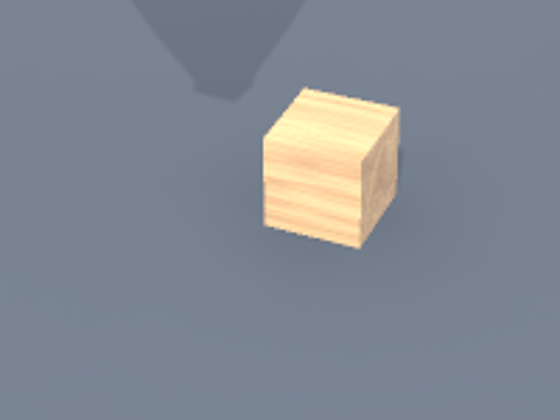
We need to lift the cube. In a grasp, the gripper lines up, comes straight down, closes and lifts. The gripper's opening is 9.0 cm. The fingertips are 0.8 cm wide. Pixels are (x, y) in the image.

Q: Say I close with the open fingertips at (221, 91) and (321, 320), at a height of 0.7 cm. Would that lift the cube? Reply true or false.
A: false
